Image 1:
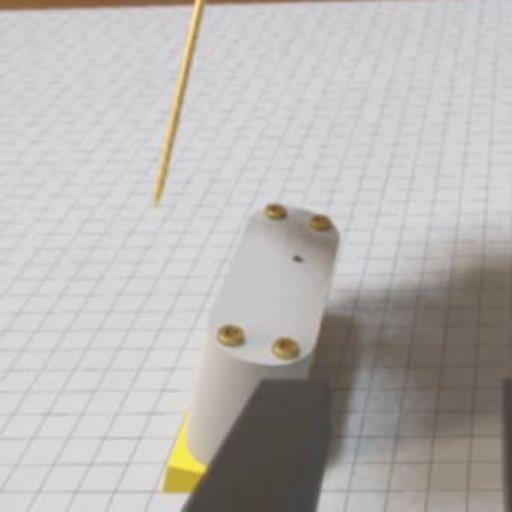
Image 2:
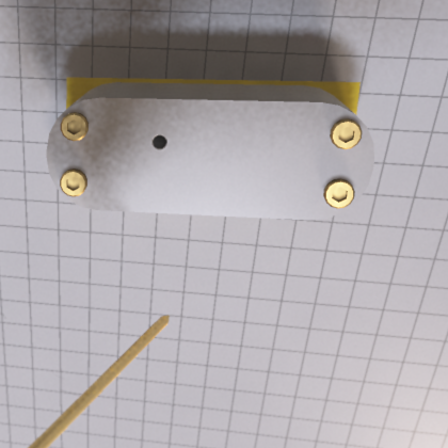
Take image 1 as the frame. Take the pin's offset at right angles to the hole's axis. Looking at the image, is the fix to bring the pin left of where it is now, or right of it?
The fix is to bring it right.

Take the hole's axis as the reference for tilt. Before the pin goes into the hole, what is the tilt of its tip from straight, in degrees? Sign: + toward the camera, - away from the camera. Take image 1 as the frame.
+16°

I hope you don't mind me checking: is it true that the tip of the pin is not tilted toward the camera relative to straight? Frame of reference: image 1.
No

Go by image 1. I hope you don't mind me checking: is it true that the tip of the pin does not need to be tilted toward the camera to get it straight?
Yes

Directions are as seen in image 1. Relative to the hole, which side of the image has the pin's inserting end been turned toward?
Left

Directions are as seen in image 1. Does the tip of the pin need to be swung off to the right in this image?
Yes.

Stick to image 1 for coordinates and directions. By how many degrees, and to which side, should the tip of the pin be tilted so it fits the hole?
2° to the right
